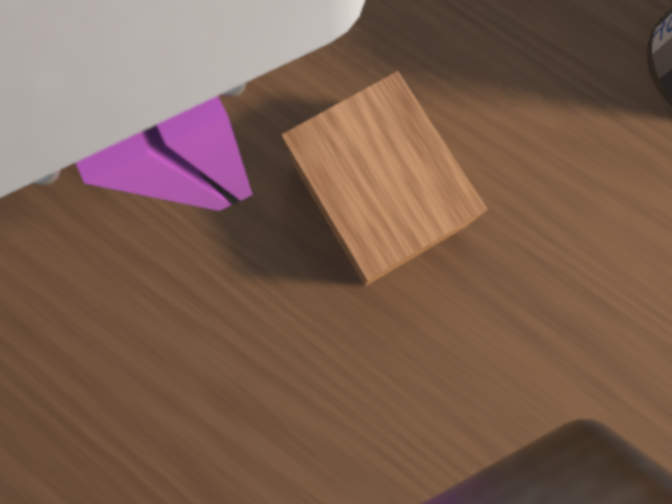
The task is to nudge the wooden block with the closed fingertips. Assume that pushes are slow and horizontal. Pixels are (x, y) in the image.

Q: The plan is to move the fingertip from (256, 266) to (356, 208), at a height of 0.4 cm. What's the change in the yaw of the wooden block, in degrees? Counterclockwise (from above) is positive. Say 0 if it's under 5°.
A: 0
